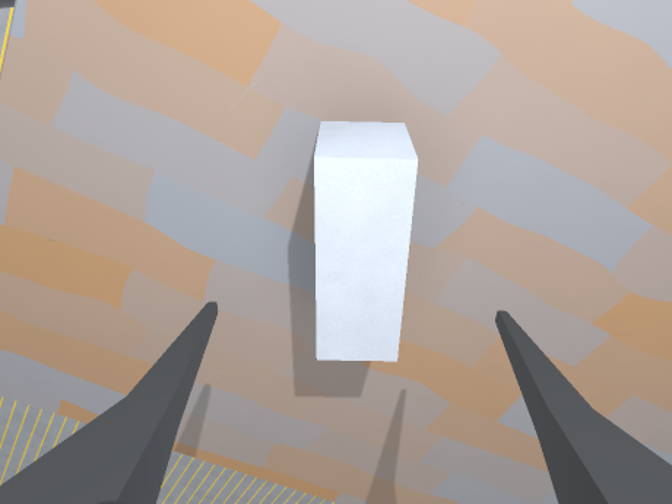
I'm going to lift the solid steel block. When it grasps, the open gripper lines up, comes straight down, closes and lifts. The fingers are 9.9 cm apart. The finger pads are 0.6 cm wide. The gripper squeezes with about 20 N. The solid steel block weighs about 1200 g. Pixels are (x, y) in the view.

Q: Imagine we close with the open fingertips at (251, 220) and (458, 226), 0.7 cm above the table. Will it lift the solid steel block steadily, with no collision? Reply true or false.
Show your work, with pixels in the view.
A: Way in: clear.
The fingers overlap it by 3.3 cm from their tips.
Width at the pads: 3.7 cm
Once gripped, the pads press on it head-on.
Weight: about 1200 g
Center of mass: (359, 243), 0.2 cm horizontally from the middle of where it's gripped
The pads can hold that.
Answer: true
